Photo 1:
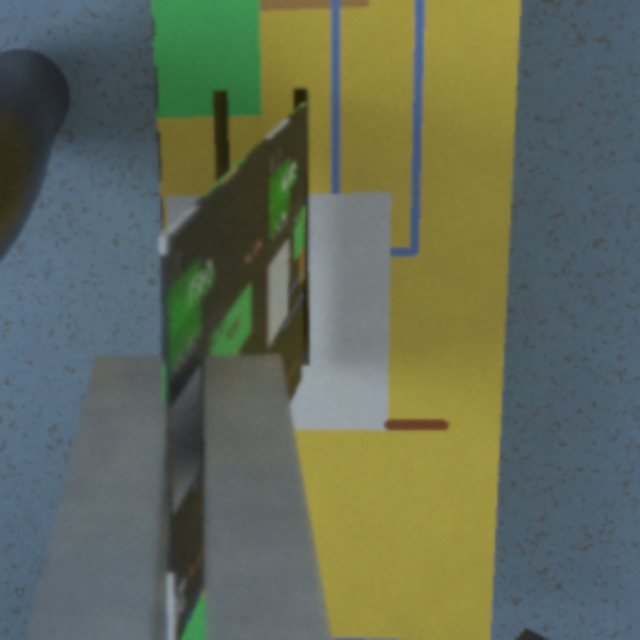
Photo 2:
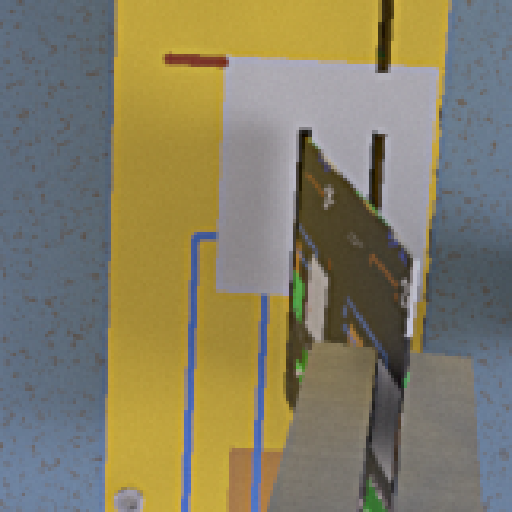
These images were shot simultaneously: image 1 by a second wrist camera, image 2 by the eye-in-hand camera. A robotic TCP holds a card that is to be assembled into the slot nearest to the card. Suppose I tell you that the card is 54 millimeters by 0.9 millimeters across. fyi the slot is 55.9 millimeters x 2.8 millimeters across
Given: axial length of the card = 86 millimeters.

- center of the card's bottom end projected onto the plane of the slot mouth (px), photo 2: (297, 258)
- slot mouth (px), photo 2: (298, 260)

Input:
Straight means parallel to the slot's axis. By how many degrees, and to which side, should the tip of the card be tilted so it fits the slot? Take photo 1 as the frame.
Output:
11° to the left
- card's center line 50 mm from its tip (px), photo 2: (346, 355)
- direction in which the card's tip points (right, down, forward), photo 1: [0.31, -0.29, 0.91]
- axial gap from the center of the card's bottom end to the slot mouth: 8 mm
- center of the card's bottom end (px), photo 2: (297, 268)
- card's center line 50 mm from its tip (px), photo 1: (239, 344)
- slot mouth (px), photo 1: (301, 232)
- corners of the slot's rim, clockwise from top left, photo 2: (298, 128), (312, 129), (297, 388), (284, 387)

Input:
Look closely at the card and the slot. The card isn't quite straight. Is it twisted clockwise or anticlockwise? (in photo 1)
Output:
clockwise

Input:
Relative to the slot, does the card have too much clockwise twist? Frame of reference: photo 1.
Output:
Yes.
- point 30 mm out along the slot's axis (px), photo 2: (294, 306)
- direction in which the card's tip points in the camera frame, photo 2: [-0.16, -0.21, 0.96]
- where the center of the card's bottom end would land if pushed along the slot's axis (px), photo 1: (302, 234)
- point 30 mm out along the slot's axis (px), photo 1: (302, 281)
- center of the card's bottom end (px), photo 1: (302, 245)

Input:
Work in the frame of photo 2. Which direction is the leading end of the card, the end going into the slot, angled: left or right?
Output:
left

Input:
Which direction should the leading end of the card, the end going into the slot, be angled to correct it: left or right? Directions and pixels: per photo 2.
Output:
right
